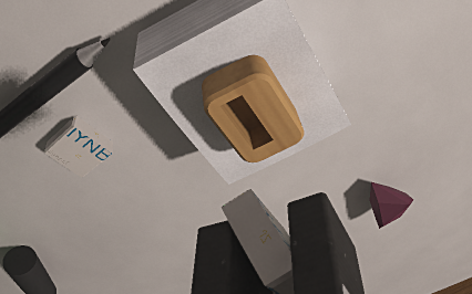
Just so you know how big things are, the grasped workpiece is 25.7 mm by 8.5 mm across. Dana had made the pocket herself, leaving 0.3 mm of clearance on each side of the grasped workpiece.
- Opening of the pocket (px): (247, 123)
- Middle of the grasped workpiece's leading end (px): (253, 216)
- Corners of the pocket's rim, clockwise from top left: (220, 106), (241, 95), (273, 140), (253, 150)
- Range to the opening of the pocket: 17.7 cm
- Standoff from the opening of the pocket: 58.1 mm
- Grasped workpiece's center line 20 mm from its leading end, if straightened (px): (267, 279)
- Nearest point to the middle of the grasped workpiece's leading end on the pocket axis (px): (277, 247)
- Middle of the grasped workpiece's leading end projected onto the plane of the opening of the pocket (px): (228, 91)
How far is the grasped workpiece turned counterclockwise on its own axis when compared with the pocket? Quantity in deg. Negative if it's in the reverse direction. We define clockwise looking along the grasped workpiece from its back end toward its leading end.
-3
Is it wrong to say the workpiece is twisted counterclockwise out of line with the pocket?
Yes
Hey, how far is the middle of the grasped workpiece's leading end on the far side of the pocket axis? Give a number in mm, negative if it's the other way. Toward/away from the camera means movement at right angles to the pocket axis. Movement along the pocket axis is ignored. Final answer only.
-16.7
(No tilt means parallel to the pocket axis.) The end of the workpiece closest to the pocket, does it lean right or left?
It leans left.
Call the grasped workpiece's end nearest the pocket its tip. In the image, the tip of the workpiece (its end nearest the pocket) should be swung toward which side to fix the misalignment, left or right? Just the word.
right
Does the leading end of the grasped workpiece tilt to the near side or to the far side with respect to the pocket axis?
Near side
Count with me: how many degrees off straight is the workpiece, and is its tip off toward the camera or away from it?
6 degrees, toward the camera.
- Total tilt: 17°
